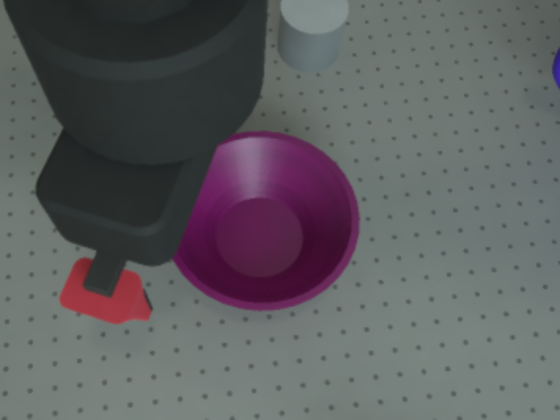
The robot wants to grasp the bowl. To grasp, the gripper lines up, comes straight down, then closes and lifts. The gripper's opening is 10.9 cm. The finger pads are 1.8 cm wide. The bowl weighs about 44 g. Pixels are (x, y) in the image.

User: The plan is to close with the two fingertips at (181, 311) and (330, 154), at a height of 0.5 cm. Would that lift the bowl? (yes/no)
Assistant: yes
